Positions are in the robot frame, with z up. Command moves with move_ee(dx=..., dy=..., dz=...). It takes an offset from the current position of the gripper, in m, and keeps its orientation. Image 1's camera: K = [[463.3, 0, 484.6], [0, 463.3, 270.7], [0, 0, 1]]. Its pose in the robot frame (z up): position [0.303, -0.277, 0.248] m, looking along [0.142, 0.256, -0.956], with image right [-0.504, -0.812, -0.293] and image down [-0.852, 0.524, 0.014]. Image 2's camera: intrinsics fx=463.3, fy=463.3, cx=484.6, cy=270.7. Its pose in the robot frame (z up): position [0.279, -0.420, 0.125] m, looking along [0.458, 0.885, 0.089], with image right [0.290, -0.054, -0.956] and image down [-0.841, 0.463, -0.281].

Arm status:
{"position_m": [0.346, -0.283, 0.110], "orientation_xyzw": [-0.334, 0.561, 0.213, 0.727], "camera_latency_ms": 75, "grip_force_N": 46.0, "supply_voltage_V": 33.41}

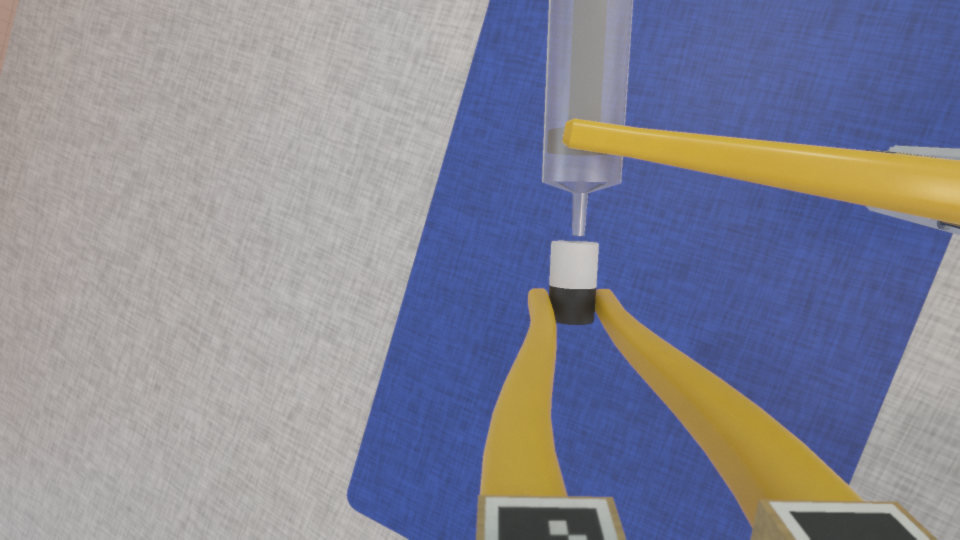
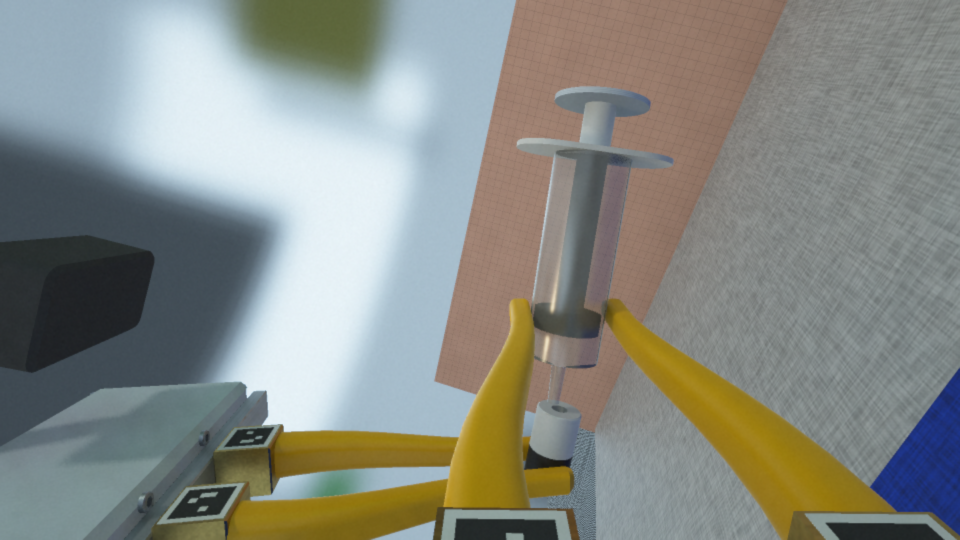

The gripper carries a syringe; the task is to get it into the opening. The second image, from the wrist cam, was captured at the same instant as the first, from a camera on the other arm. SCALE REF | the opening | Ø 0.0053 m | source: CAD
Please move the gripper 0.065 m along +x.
move_ee(dx=0.065, dy=0.000, dz=0.000)

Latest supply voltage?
33.41 V
